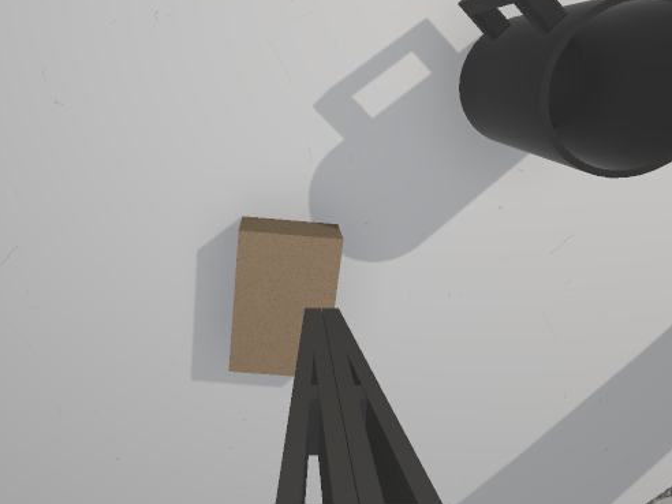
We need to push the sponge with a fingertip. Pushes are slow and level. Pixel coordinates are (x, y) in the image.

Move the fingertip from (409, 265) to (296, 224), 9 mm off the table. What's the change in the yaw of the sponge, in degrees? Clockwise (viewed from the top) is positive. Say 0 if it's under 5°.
-27
